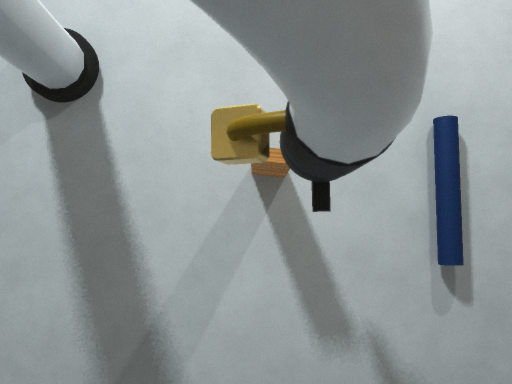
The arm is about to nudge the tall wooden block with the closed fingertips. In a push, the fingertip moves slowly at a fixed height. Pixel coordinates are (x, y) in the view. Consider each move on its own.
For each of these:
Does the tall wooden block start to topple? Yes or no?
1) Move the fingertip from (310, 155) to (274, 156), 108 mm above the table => Yes
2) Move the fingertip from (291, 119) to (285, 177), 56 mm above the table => Yes
